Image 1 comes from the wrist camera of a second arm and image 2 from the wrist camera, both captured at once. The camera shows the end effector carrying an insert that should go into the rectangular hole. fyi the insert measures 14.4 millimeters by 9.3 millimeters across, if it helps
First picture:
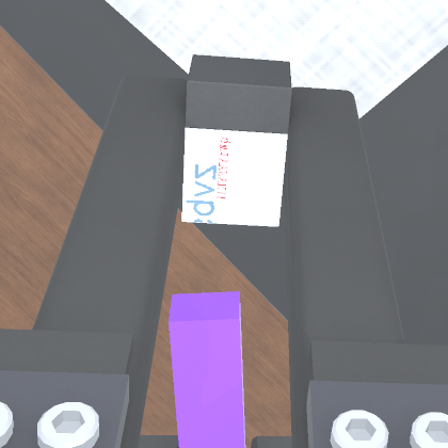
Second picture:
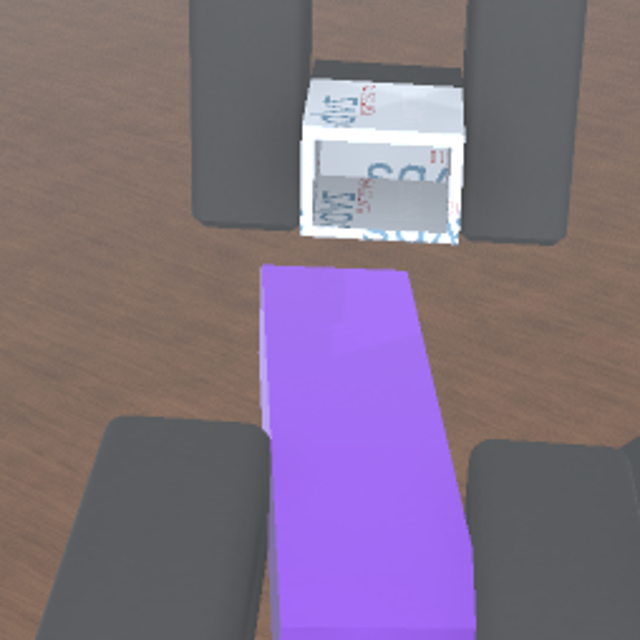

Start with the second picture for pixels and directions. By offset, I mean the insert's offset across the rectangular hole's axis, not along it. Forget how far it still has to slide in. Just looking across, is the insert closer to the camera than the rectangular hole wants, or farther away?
farther away
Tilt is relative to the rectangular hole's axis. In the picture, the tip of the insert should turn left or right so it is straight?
right
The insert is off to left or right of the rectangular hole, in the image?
Left
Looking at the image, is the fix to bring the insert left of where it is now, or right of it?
The fix is to bring it right.
